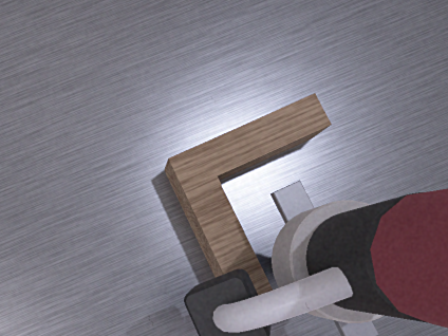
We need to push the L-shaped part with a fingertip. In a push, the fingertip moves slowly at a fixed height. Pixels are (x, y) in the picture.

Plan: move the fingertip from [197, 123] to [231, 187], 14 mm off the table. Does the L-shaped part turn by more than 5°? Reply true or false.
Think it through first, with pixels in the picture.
In the picture, it goes mostly down.
The center of mass is at [235, 189].
The push's line passes through the center of mass.
Pushing down, through the center of mass, slides it with almost no turn.
Answer: false
